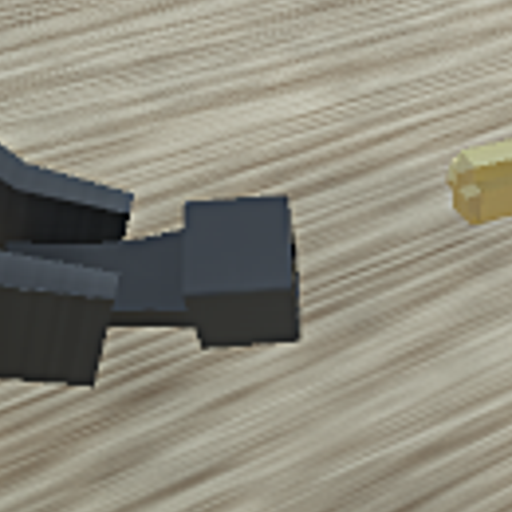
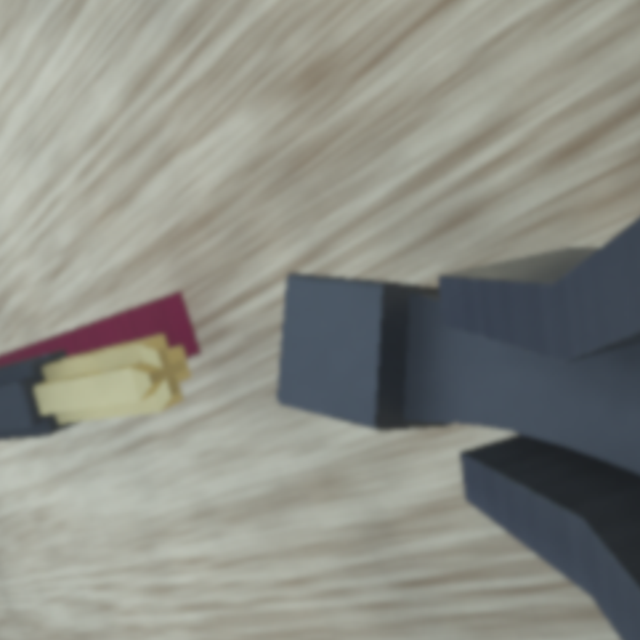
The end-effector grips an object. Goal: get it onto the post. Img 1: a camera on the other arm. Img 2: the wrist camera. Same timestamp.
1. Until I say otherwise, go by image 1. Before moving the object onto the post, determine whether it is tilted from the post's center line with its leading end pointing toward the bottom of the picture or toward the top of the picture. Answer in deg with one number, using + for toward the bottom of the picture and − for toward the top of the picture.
9
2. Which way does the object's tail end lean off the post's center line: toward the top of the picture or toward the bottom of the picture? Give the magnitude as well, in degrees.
Up, 9°
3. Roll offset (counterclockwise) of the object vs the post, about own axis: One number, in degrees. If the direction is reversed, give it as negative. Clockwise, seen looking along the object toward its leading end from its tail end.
-19
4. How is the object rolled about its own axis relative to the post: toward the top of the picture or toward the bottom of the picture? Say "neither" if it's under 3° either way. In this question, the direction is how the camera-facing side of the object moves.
Down
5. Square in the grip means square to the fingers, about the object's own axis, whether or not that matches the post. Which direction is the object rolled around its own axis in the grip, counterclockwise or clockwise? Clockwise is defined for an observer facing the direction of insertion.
Clockwise
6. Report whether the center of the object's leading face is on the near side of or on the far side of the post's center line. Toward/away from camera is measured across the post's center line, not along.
Far side
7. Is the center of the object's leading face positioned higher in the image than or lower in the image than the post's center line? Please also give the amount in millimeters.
Lower, 6.7 mm
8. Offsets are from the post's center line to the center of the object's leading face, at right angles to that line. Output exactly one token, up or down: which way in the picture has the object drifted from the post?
down
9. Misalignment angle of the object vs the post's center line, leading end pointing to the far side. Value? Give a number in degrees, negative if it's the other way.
-13
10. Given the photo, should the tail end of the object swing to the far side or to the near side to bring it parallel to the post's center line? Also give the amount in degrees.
Near side, 13°
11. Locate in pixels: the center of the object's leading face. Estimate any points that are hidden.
(295, 268)
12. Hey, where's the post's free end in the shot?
(456, 190)
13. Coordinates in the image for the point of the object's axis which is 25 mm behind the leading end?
(151, 280)
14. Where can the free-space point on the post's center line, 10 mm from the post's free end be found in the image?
(403, 203)
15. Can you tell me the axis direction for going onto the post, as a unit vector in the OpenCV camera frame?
[0.93, -0.24, 0.27]
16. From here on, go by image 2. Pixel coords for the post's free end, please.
(167, 371)
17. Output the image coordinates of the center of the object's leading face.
(321, 339)
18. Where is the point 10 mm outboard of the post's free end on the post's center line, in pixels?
(200, 365)
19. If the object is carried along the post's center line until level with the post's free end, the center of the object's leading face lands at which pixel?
(207, 360)
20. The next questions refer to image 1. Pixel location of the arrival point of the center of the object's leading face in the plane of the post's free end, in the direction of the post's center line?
(452, 230)
